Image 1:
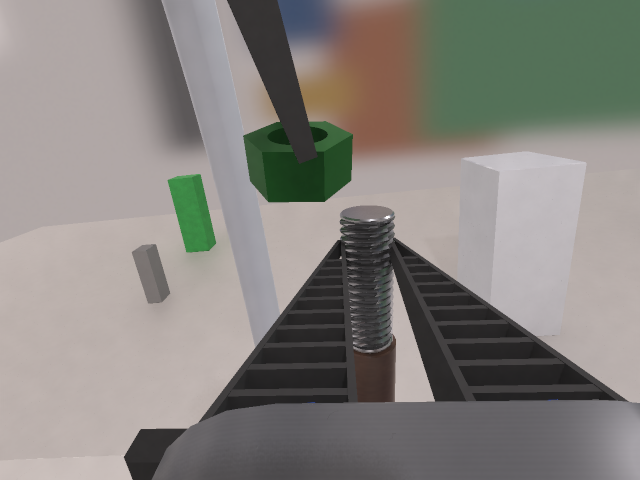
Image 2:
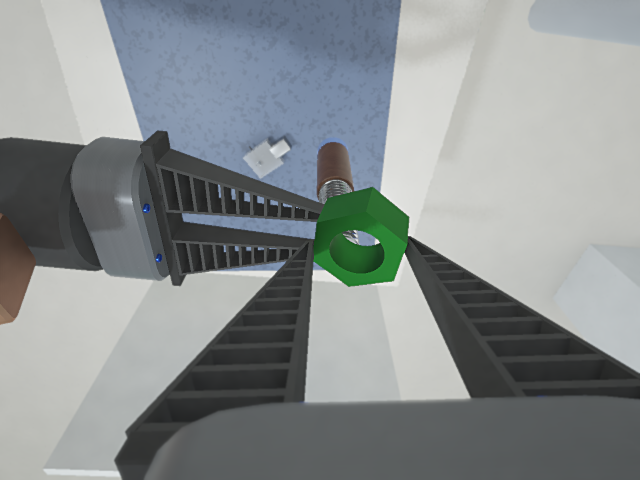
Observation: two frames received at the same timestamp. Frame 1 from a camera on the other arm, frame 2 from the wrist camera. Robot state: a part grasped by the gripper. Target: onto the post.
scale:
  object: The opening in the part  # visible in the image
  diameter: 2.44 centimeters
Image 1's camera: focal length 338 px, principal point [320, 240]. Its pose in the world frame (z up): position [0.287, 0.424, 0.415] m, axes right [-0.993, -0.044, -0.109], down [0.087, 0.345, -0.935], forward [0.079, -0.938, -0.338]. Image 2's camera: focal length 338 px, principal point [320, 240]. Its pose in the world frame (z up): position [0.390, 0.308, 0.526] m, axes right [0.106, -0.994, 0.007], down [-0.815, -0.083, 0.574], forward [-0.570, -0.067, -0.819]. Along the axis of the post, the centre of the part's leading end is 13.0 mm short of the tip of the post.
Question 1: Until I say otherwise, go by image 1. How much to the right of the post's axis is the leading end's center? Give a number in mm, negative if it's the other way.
-27.9
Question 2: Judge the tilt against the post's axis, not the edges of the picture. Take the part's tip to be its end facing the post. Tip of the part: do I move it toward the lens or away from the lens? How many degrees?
Toward the lens, 14°
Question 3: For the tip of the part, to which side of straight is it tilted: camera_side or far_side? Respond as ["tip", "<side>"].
["tip", "far_side"]
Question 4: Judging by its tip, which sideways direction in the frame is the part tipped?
Left
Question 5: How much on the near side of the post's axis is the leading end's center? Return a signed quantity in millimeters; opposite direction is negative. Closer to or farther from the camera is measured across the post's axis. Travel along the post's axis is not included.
-7.7
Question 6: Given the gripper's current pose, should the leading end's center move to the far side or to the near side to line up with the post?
near side
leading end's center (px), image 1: [300, 181]
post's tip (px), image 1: [366, 211]
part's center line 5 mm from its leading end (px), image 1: [299, 170]
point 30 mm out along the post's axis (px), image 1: [365, 138]
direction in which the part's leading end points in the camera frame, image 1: [0.02, 0.82, 0.57]
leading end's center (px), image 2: [363, 225]
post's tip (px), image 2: [339, 251]
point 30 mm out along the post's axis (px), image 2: [342, 291]
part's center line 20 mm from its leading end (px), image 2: [356, 252]
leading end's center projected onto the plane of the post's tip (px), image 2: [361, 211]
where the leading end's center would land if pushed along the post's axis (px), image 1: [302, 210]
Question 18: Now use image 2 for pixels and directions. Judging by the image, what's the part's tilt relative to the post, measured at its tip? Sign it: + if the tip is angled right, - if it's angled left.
14°
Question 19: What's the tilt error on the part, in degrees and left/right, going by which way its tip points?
14° right
